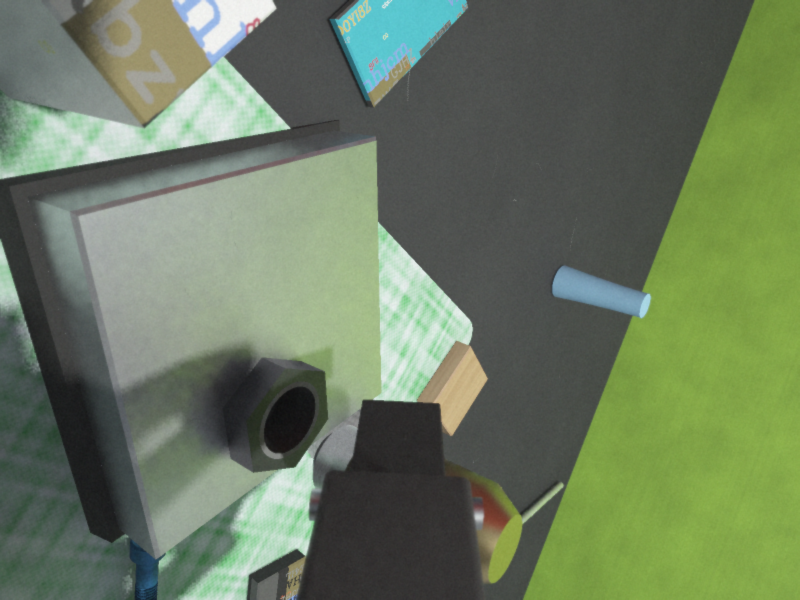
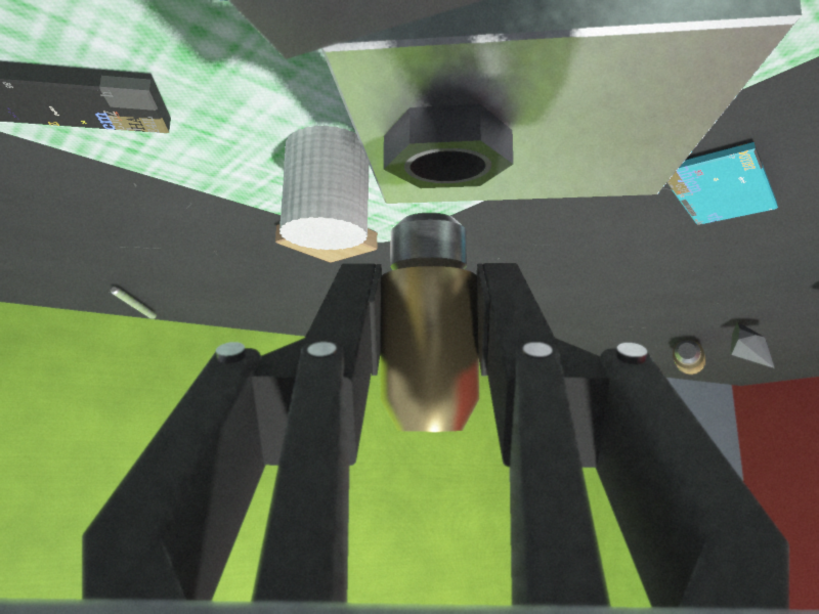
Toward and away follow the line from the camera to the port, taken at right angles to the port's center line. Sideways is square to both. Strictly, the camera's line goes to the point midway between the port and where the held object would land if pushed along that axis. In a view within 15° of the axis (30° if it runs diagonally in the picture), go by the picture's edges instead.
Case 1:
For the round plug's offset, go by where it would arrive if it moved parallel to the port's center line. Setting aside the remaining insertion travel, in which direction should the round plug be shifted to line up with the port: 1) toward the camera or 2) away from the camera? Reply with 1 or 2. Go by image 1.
1

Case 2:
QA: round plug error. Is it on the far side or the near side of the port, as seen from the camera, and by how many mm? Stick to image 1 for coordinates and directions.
Far side, 3.6 mm

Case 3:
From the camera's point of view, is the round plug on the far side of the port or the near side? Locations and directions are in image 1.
The far side

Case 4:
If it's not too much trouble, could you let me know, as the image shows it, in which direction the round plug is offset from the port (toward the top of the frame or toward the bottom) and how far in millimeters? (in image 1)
Toward the bottom of the frame, 3.1 mm

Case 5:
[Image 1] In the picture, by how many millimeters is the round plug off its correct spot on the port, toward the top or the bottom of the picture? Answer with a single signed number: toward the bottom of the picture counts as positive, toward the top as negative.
+3.1 mm
